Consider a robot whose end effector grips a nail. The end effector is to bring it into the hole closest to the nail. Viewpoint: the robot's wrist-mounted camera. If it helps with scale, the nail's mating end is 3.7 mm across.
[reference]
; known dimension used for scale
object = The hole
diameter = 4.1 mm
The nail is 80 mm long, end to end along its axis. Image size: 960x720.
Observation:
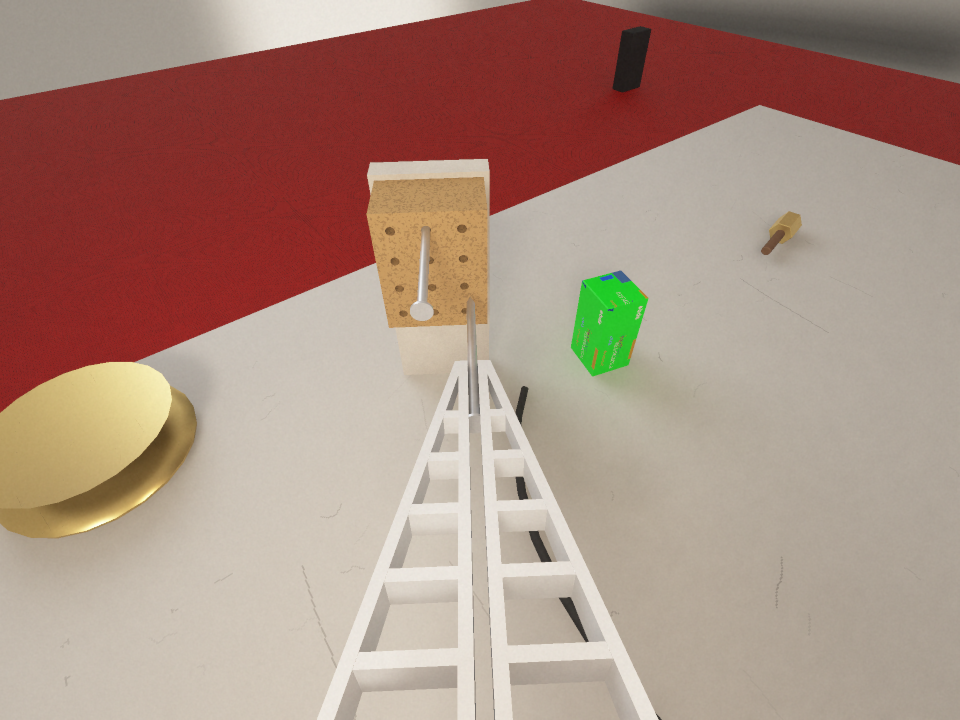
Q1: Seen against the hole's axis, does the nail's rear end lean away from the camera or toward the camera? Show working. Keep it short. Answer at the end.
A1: If it were straight, the nail would be seen about 39° from end-on
It's seen about 31° from end-on
Its rear end leans 39 - 31 = 8° toward the camera, so its tip points away from the camera
Answer: Toward
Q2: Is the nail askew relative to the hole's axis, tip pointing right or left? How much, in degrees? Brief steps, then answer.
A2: Tip at (470, 297)
50 mm back along its center line: (472, 366)
If it were straight, that would be at (474, 379)
The difference has a component of 1.5 px left
At about 2.65 px/mm, that's 1.5 / 2.65 = 0.6 mm
Its rear end leans asin(0.6 / 50) = 1° that way, so its tip points right
Answer: 1 deg right
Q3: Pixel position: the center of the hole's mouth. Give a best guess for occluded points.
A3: (464, 286)
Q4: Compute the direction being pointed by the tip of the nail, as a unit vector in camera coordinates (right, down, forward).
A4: [-0.03, -0.61, 0.79]
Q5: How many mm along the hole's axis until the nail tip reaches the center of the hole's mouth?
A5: 8.1 mm
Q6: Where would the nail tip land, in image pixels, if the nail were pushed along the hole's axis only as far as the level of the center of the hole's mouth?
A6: (469, 286)
